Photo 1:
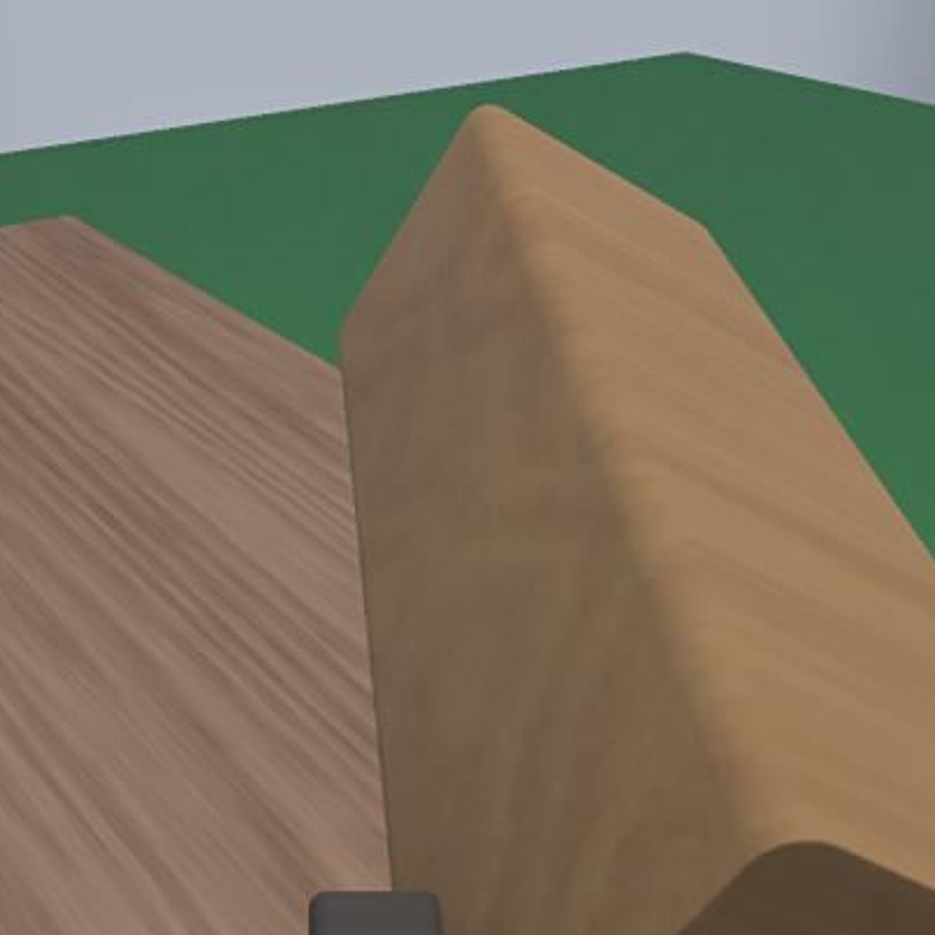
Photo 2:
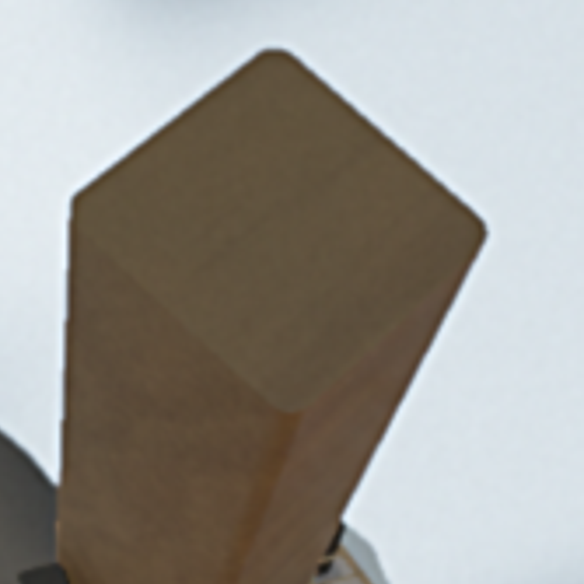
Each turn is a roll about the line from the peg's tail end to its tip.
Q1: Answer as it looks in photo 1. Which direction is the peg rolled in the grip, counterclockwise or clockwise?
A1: Clockwise

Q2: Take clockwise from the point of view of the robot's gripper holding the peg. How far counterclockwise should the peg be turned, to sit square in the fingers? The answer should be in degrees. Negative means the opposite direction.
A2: 28

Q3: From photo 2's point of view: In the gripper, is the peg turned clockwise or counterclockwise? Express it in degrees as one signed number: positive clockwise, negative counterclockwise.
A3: -28

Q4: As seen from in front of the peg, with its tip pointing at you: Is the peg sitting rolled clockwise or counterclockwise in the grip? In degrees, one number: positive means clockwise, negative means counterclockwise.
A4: -28
